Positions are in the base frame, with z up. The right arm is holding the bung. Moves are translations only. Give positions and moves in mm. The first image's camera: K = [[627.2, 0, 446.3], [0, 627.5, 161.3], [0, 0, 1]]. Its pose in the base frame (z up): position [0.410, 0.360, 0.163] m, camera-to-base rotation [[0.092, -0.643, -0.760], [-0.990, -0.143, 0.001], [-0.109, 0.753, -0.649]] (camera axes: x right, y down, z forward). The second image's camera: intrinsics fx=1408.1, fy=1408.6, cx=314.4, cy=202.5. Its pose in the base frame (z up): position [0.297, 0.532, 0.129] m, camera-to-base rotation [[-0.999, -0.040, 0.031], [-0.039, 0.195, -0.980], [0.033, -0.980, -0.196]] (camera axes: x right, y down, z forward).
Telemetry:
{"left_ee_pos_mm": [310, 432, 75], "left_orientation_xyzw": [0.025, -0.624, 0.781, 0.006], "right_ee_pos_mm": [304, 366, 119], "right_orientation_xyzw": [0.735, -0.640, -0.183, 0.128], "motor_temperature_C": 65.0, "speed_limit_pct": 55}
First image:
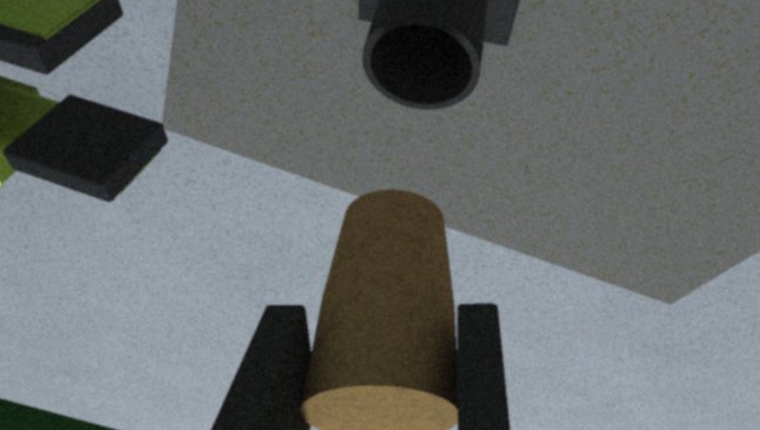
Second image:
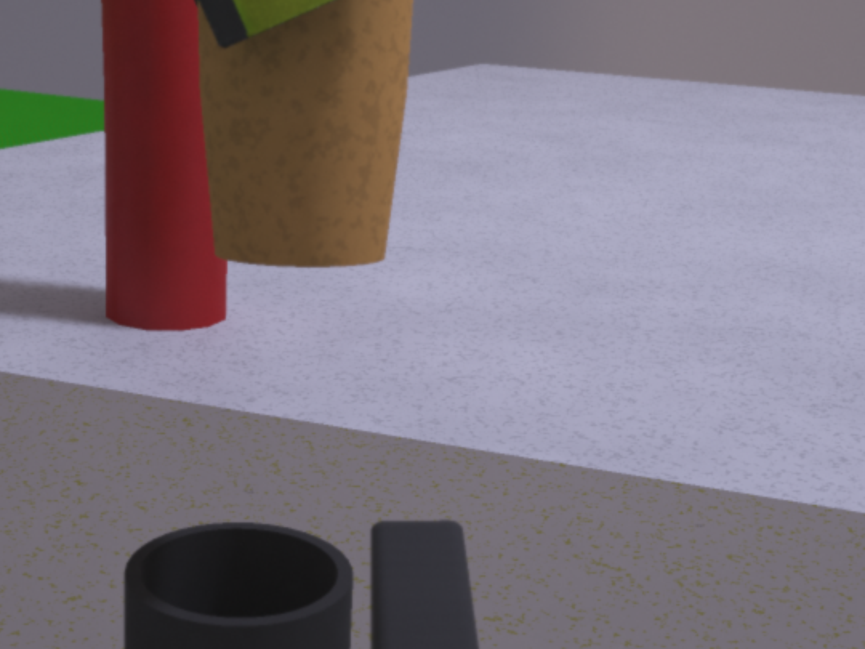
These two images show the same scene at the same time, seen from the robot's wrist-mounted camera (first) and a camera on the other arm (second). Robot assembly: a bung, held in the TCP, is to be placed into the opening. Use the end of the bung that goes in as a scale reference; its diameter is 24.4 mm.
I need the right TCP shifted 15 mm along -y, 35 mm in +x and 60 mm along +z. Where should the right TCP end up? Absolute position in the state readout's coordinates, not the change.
[339, 351, 179]
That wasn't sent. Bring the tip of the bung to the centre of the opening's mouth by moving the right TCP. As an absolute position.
[310, 366, 79]
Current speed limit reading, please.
55%
